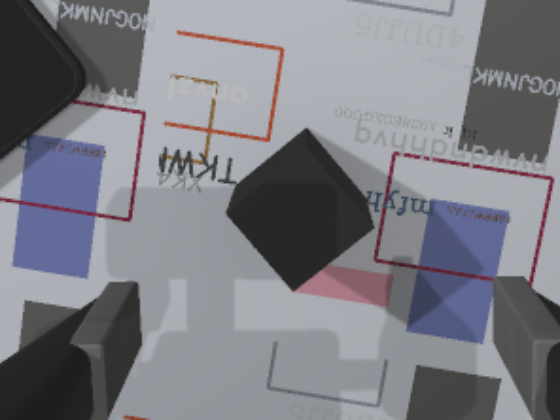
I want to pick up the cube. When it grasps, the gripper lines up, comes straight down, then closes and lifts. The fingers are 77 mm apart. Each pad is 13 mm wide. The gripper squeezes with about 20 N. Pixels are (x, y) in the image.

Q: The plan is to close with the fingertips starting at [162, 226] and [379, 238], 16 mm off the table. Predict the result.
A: It slips out as the fingers close.
